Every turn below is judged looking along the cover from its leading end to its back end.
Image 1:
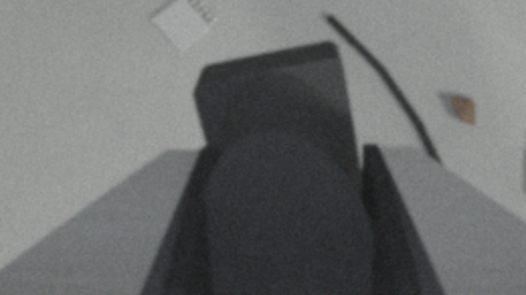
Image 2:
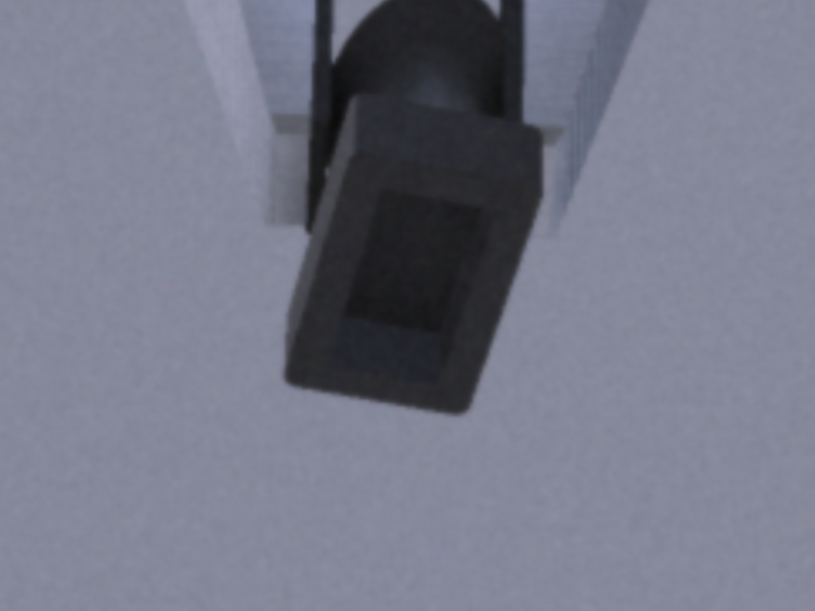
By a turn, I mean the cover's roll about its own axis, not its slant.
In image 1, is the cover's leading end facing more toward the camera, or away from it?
Away
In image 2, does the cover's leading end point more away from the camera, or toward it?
Toward
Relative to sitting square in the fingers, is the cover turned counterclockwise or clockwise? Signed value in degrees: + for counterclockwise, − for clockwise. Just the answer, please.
-11
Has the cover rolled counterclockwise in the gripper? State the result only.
No
